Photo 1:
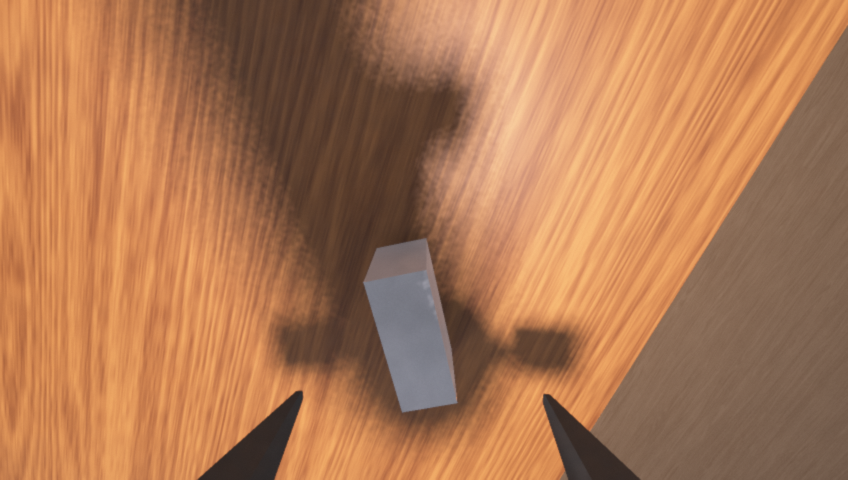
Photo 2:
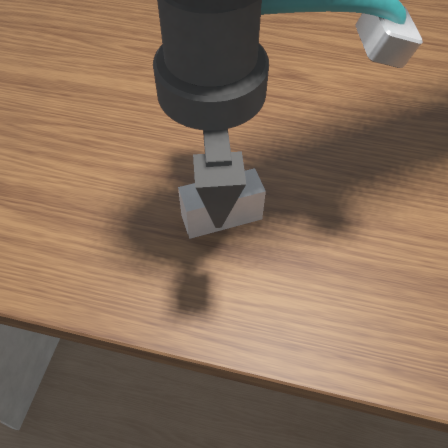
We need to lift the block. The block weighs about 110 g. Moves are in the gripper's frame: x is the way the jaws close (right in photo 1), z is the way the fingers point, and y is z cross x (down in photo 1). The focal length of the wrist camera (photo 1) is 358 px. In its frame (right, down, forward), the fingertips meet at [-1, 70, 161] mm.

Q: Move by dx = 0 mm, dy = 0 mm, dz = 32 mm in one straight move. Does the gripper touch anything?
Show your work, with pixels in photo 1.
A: Path of the gripper's tip: [422, 395] to [423, 352]
Height above the table: 74 mm to 42 mm
Nothing is in the way.
Answer: No

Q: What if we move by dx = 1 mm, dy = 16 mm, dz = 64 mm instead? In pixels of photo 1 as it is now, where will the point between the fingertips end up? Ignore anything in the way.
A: [424, 342]

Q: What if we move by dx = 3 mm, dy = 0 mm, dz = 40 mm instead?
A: [429, 343]
